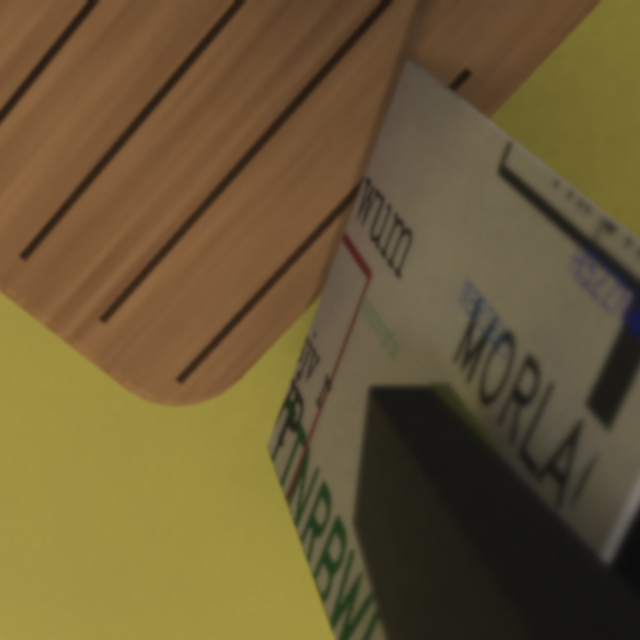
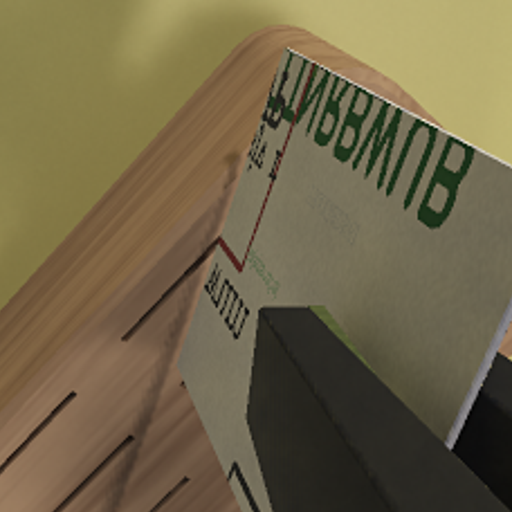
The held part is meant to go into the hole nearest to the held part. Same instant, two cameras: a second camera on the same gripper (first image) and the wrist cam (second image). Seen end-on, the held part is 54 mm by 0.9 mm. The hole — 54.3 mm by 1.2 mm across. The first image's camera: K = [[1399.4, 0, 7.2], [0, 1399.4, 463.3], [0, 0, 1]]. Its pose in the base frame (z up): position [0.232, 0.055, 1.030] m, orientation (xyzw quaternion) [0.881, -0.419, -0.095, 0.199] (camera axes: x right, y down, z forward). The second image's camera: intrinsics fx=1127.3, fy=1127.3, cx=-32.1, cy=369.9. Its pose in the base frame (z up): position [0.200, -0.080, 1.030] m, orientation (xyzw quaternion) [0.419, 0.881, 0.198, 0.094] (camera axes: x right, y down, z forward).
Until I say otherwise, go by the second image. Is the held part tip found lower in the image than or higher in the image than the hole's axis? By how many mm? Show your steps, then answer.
Leading end at (229, 215), hole at (233, 225)
Gap along the axis ≈ 4.3 mm
Pushed straight in, it lands at (224, 207)
Its miss has a component of 17.9 px toward the top of the picture
Scale that way ≈ 5.84 px/mm
Offset = 17.9 / 5.84 = 3.1 mm
Final answer: 3.1 mm higher
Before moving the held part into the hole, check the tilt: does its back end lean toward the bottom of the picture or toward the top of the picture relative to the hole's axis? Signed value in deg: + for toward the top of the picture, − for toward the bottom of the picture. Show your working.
Leading end at (229, 215)
30 mm back along its center line: (278, 276)
If it were straight, that would be at (275, 281)
The difference has a component of 5.8 px toward the top of the picture
At about 6.88 px/mm, that's 5.8 / 6.88 = 0.8 mm
Its back end leans asin(0.8 / 30) = 2° that way, so its leading end points toward the bottom of the picture
Final answer: 2
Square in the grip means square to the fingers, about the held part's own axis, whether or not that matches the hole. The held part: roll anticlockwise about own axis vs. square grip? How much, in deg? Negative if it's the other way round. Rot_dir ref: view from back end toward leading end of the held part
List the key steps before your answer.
Across its leading end, its midline runs from (181, 357) to (283, 57)
Square in the fingers, that would run from (215, 361) to (245, 52)
So it's rolled about 13° clockwise
Final answer: -13
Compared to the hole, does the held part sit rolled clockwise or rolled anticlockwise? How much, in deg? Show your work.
Across its leading end, its midline runs from (181, 357) to (283, 57)
Matched to the hole, that would run from (123, 330) to (346, 90)
So it's rolled about 26° anticlockwise
Final answer: 26 degrees anticlockwise
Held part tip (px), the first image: (335, 265)
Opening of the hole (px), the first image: (316, 233)
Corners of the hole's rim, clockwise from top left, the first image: (459, 73), (466, 80), (186, 378), (180, 373)
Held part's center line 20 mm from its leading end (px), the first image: (369, 322)
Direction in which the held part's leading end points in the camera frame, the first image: [0.01, -0.46, 0.89]
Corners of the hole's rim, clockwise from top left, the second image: (347, 100), (353, 105), (130, 339), (124, 335)
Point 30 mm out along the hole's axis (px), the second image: (278, 291)
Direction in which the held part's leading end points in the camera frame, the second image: [-0.01, -0.40, 0.92]
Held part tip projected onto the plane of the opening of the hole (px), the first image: (328, 256)
